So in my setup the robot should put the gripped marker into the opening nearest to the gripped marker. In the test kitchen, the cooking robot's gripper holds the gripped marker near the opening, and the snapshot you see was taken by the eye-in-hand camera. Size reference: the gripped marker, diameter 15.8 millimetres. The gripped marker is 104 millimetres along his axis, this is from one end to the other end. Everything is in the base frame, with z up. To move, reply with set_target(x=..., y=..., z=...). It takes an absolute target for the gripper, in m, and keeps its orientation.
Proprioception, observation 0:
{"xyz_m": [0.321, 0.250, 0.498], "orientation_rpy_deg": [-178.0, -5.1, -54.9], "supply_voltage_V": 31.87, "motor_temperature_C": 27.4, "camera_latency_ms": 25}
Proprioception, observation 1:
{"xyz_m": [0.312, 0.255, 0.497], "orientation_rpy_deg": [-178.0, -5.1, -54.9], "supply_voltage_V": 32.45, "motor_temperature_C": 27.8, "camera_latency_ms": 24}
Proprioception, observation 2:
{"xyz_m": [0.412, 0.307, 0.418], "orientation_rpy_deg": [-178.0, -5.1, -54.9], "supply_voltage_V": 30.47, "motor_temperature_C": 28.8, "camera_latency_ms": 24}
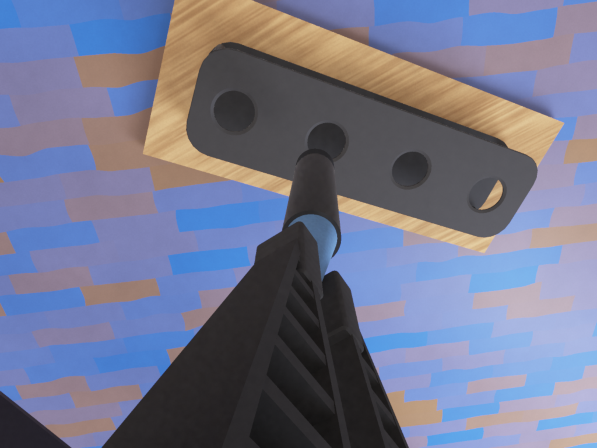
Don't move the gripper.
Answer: set_target(x=0.412, y=0.307, z=0.418)

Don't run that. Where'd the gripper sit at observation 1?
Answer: [0.312, 0.255, 0.497]
